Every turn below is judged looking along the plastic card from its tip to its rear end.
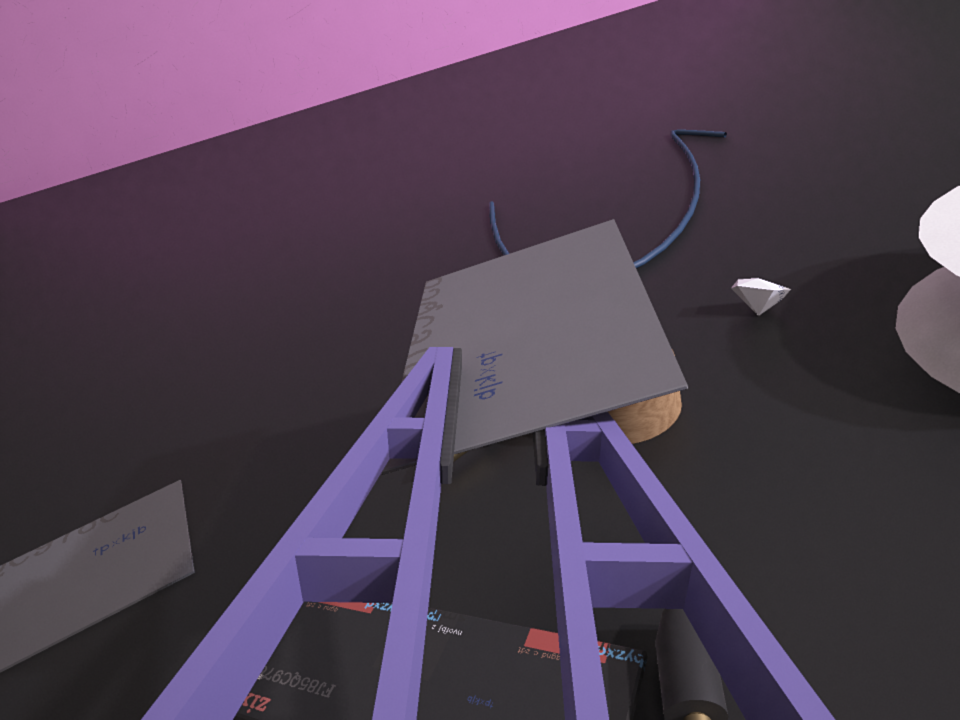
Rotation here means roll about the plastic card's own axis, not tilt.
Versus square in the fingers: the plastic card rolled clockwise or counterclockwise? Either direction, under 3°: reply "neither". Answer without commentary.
Clockwise

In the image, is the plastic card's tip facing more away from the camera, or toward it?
Away

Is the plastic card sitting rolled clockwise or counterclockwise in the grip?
Clockwise
